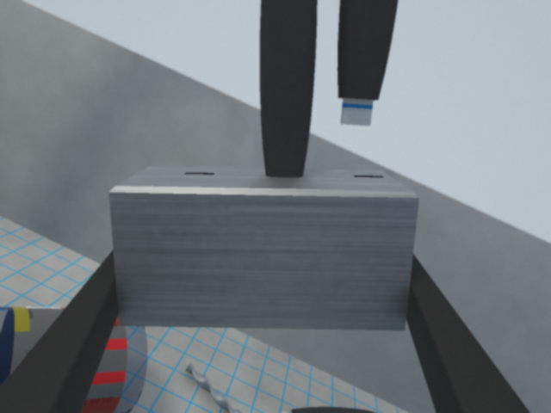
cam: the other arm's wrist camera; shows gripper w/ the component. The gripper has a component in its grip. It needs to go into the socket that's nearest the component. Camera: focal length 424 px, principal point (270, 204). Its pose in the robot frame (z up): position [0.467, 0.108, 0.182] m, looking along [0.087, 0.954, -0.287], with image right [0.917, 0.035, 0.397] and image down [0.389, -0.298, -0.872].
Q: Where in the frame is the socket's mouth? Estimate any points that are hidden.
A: (368, 176)

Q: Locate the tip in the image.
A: (355, 125)

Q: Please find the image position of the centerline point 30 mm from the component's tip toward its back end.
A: (367, 6)

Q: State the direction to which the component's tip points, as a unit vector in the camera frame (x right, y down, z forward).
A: [-0.06, 0.97, 0.22]

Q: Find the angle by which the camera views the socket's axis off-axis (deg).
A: 80 deg

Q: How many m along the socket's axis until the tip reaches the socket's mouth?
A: 0.0136 m

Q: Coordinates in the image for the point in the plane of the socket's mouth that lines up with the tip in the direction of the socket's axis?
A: (351, 174)

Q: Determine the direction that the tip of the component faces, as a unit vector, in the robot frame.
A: [0.34, -0.08, -0.94]

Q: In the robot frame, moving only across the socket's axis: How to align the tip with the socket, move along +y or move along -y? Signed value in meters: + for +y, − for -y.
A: -0.0025

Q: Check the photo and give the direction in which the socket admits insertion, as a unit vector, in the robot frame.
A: [0.38, -0.05, -0.92]

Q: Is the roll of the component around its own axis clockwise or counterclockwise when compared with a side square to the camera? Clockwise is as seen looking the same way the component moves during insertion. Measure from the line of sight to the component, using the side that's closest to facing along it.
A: counterclockwise

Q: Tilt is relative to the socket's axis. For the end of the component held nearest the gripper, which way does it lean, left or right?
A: right

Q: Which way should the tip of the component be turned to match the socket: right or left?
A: Right

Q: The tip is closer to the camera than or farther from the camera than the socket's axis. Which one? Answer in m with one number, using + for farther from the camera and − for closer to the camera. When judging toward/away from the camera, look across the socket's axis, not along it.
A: +0.0017

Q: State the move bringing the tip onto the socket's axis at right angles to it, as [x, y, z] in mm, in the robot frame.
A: [3.8, -2.5, 1.7]

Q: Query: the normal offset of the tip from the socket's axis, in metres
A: 0.0049 m
